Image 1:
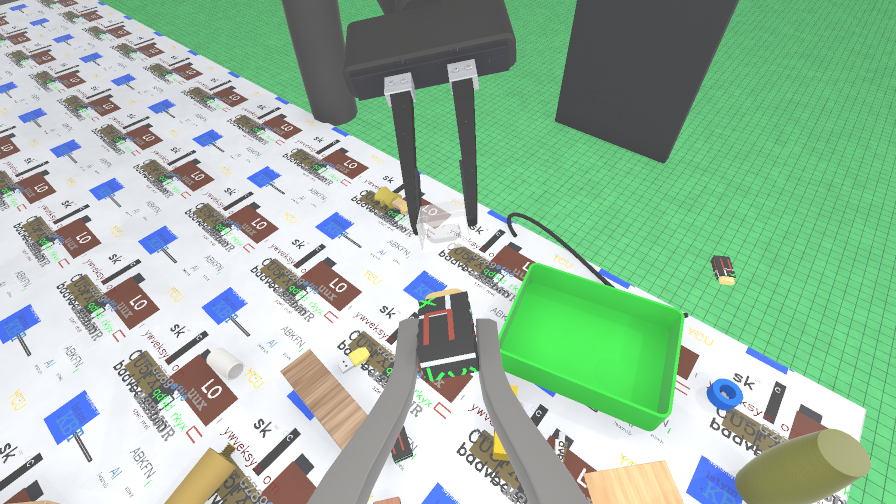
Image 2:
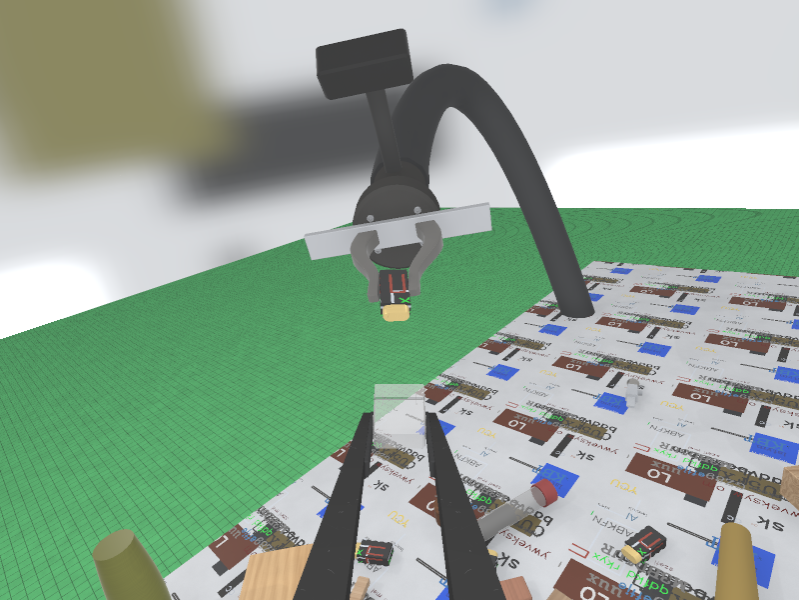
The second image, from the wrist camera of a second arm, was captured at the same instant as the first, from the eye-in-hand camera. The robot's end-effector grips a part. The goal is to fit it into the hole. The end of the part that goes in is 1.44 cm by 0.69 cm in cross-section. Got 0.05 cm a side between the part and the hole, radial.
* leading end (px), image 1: [444, 298]
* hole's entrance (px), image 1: [443, 235]
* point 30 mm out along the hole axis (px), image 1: [441, 267]
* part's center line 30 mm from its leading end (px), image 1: [448, 355]
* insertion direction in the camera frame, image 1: [0.02, -0.45, 0.89]
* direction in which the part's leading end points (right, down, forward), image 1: [-0.04, -0.43, 0.90]
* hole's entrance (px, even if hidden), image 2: [399, 393]
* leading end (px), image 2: [396, 316]
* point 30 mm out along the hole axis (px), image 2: [399, 343]
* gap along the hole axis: 50.2 mm
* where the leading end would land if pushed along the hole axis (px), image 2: [395, 395]
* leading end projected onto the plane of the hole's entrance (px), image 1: [447, 237]
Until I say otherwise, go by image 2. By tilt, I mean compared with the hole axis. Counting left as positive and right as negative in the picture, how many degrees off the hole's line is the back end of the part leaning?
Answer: 4°
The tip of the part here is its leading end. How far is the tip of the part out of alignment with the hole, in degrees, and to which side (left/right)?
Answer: 4 degrees, right
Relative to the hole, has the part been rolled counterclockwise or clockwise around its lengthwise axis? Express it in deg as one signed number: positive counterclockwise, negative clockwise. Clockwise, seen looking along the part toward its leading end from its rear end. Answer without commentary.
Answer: 1
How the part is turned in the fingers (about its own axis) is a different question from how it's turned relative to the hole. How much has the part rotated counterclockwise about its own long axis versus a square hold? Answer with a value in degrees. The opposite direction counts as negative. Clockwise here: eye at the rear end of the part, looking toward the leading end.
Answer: 12
